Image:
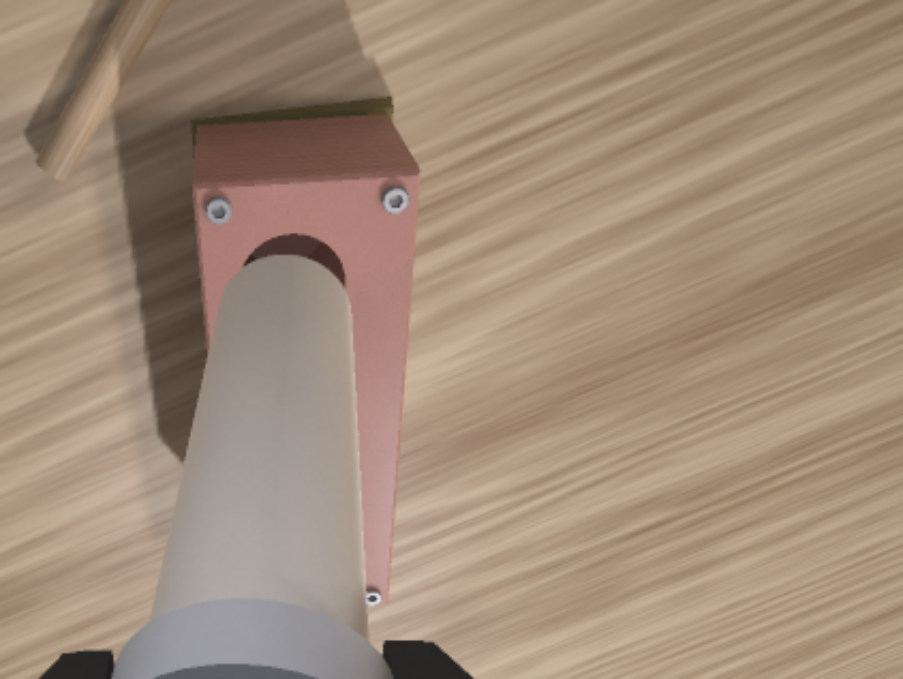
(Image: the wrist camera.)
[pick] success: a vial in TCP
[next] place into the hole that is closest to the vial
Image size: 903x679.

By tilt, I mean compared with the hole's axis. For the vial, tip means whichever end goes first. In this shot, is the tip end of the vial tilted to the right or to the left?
It's tilted to the right.
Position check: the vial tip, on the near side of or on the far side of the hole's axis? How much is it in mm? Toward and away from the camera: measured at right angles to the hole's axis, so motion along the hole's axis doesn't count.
14.0 mm to the near side
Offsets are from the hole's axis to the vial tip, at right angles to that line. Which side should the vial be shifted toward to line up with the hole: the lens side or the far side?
the far side
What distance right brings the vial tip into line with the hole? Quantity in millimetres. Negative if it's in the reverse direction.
2.3
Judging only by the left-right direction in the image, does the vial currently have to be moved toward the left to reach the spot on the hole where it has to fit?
No
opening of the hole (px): (291, 286)
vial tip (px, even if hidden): (284, 316)
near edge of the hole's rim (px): (284, 234)
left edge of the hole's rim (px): (238, 295)
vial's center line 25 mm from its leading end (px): (278, 386)
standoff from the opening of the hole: 42.6 mm
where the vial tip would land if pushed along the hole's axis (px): (273, 230)
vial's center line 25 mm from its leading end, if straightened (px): (293, 385)
